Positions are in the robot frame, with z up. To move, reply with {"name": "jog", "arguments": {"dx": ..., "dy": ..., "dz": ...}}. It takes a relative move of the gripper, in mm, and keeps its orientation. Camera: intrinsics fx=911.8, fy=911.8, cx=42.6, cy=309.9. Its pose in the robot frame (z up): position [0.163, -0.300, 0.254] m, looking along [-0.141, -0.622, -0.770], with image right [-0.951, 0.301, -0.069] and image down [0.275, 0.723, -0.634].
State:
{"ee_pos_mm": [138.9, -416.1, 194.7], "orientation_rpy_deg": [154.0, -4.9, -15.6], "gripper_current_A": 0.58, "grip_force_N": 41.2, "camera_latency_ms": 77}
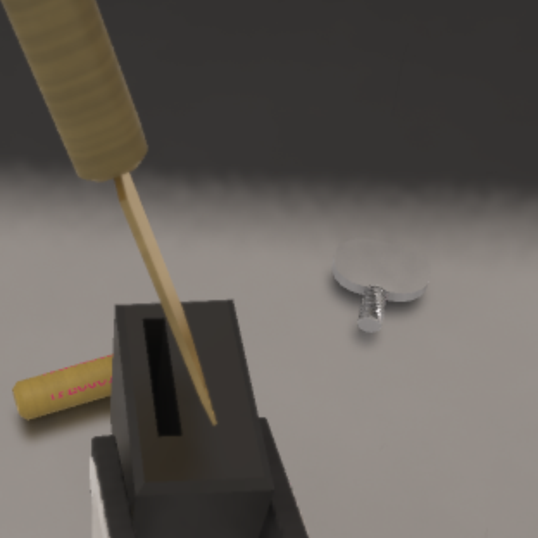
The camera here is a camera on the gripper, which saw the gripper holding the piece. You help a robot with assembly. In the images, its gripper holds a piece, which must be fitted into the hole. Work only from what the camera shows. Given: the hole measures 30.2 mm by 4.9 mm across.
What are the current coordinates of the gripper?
[138.9, -416.1, 194.7]
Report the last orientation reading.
[154.0, -4.9, -15.6]
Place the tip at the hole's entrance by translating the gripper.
{"name": "jog", "arguments": {"dx": 4.6, "dy": -9.0, "dz": -8.0}}
